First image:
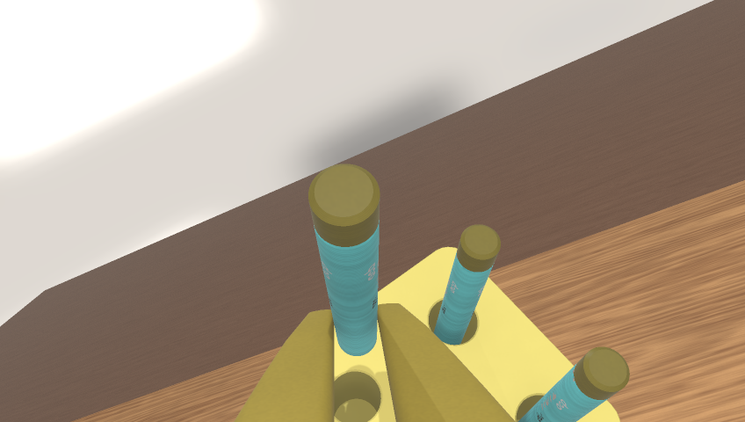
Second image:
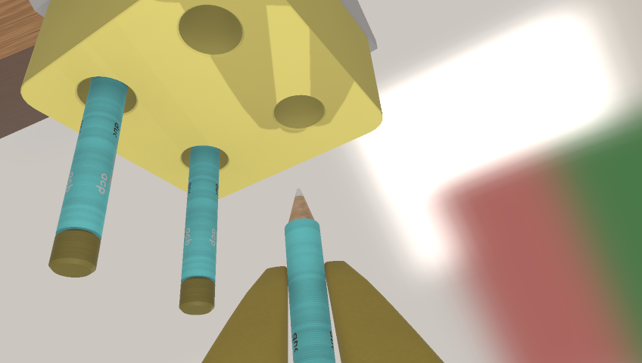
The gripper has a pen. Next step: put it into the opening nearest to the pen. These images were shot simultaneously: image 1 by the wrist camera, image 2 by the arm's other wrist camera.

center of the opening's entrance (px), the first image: (354, 397)
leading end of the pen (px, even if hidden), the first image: (358, 350)
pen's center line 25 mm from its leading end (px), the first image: (356, 325)
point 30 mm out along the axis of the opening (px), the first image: (352, 369)
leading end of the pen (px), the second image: (298, 189)
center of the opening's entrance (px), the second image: (299, 113)
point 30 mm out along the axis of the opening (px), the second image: (305, 187)
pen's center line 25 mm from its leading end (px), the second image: (304, 257)
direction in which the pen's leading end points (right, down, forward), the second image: [-0.10, -0.79, 0.60]
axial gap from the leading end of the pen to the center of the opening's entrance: 26.1 mm
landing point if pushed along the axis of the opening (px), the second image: (294, 126)
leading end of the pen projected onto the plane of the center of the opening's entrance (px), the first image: (359, 375)

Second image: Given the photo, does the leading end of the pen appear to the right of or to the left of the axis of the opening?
left

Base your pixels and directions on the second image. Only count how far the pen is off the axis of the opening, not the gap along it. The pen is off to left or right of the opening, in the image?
Left

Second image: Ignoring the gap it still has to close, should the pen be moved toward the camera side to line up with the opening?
Yes

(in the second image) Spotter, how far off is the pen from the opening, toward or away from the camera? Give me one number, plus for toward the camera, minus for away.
-6.9 mm

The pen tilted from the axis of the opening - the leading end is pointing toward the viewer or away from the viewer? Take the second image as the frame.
away

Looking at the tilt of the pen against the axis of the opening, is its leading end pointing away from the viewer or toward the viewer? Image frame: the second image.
away

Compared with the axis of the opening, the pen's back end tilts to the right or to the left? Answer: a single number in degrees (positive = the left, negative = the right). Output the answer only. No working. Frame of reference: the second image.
-1

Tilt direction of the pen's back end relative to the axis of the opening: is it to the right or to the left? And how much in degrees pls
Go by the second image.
right, 1°

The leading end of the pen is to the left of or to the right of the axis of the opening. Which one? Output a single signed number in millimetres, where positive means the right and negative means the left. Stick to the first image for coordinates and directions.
1.8

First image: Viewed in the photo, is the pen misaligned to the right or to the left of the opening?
Right
